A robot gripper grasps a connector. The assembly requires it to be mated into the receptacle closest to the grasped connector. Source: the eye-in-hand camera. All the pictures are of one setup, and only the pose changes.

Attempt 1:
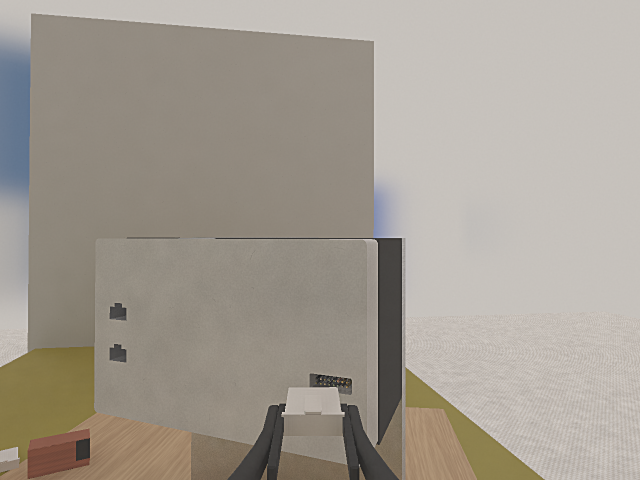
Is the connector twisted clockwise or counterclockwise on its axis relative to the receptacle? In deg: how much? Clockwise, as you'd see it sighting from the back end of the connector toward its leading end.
0°
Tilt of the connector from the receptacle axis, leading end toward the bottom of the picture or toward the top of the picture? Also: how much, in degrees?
up, 1°
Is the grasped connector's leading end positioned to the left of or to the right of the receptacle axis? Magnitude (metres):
right, 0.0004 m

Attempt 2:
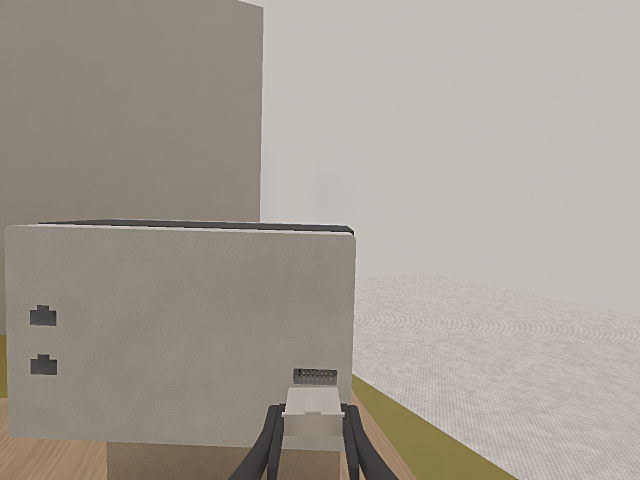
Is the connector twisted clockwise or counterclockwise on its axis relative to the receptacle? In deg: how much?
counterclockwise, 2°
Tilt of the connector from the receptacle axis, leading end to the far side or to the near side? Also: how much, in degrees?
far side, 3°
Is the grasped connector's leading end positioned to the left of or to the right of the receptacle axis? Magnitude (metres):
left, 0.0002 m

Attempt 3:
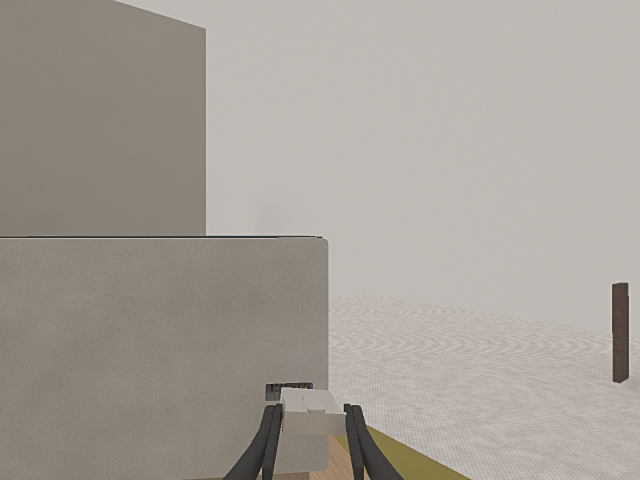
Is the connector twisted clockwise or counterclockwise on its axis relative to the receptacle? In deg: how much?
clockwise, 7°
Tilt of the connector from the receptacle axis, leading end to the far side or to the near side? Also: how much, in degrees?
far side, 2°
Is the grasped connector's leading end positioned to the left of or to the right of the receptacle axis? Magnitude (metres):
right, 0.0057 m

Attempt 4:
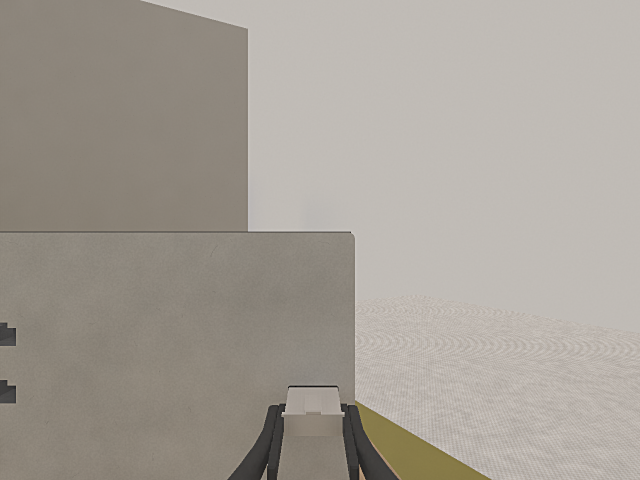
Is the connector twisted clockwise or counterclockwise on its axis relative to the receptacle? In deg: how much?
0°
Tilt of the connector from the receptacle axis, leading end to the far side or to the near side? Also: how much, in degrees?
0°
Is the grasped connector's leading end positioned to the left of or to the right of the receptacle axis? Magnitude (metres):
0.0000 m

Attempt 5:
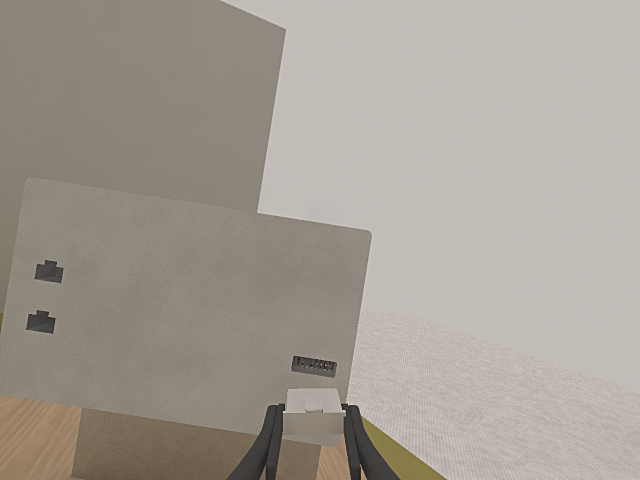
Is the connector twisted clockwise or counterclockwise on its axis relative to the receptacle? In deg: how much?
counterclockwise, 9°
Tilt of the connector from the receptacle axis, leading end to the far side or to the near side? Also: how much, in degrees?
far side, 2°
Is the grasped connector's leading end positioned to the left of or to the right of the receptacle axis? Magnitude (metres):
left, 0.0007 m

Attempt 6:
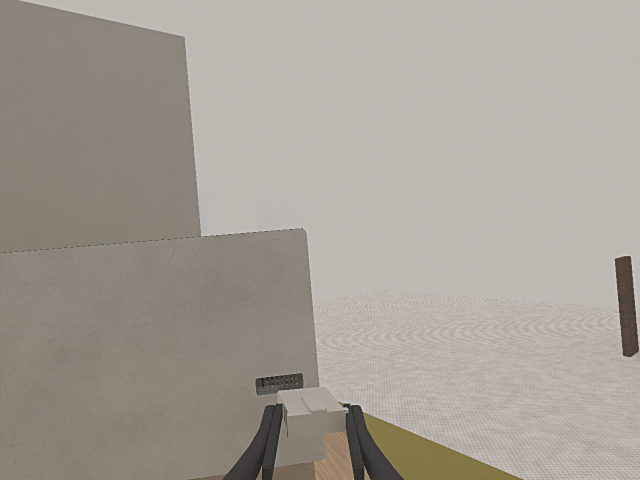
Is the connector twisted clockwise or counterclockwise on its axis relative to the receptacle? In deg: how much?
clockwise, 5°
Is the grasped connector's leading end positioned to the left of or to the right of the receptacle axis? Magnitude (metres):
right, 0.0079 m
